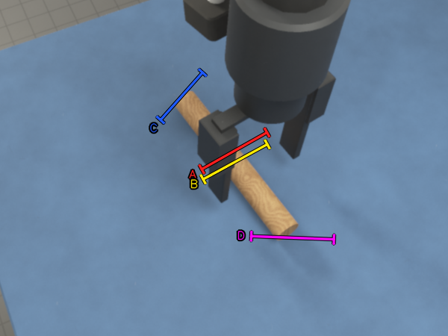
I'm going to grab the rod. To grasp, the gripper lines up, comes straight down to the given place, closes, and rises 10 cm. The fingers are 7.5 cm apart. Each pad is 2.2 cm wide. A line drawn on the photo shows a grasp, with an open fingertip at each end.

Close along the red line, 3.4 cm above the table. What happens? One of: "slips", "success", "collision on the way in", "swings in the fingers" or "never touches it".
never touches it
